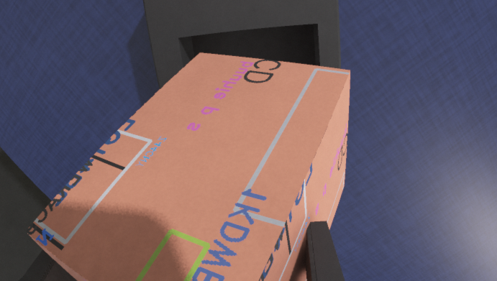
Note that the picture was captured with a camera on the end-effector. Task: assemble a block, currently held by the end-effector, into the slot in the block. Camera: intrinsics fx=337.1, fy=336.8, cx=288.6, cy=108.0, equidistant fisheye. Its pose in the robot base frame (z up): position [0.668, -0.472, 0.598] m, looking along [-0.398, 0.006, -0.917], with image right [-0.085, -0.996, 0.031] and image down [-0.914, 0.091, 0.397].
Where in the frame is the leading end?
(276, 123)
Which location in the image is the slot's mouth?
(254, 95)
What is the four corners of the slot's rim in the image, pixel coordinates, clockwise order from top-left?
(178, 37), (317, 23), (323, 148), (202, 157)
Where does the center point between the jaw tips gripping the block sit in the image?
(190, 247)
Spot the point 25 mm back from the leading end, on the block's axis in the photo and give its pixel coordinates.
(245, 173)
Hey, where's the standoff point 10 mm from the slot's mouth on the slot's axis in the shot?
(252, 105)
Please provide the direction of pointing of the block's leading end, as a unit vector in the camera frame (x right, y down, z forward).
[0.35, -0.59, 0.73]
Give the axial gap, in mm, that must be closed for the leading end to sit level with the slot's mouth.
18.4 mm
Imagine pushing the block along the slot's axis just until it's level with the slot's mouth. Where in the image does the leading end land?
(276, 103)
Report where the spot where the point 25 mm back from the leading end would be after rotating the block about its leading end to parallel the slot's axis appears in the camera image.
(275, 161)
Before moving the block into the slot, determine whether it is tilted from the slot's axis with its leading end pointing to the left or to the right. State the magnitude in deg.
20 degrees right
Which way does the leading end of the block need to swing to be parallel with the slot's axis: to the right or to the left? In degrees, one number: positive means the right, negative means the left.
-20
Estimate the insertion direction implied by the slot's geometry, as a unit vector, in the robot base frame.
[0.00, 0.00, -1.00]
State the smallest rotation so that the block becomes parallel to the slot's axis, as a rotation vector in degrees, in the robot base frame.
[23, 13, 0]
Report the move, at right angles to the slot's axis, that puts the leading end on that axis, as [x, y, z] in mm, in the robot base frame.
[4.1, 8.5, 0.0]
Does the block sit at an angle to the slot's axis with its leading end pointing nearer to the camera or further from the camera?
nearer
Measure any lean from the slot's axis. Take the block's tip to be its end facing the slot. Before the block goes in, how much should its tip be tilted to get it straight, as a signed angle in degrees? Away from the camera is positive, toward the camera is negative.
+18°
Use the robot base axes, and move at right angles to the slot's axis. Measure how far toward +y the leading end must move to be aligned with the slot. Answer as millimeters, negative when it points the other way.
+8.5
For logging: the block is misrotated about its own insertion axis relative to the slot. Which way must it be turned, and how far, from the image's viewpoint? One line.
counterclockwise 3 degrees
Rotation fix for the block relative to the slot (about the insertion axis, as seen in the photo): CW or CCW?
CCW
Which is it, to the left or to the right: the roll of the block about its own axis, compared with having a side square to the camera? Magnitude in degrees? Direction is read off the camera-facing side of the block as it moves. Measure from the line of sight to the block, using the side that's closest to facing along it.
28 degrees left
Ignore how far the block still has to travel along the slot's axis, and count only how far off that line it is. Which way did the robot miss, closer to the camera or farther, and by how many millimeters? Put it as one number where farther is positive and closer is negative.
+2.4 mm
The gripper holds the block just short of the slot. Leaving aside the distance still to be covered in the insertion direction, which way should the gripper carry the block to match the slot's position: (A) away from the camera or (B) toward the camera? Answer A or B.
B
